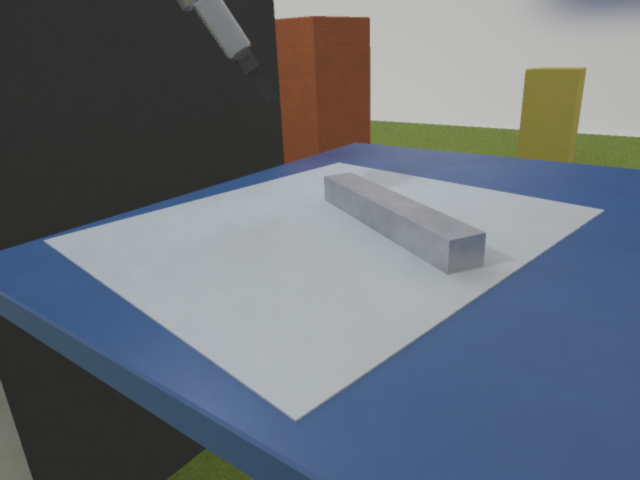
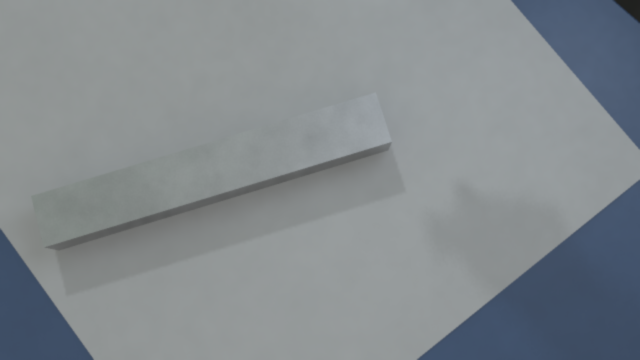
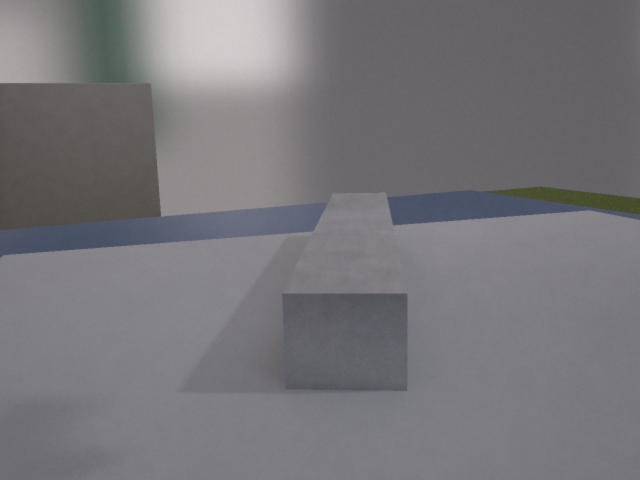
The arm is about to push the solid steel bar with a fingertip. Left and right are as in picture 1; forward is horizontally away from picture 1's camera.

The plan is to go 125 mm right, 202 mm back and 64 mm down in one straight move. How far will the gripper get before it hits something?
All the way
